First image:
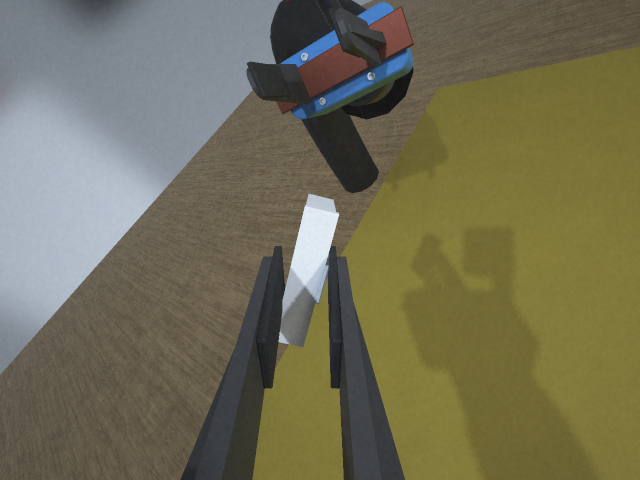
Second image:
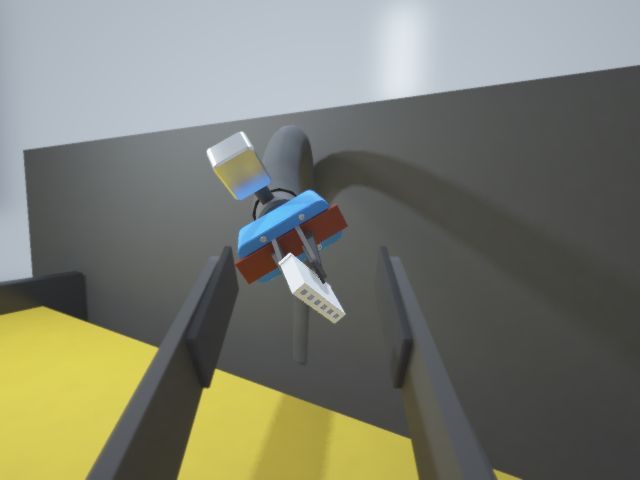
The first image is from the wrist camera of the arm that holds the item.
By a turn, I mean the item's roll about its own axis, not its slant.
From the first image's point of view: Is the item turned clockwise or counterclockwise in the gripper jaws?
Clockwise
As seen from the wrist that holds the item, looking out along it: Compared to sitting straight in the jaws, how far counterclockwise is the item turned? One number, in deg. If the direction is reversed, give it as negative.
-14
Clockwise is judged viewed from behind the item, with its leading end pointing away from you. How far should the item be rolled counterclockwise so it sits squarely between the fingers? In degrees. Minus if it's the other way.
14
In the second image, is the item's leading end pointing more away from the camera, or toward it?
Toward
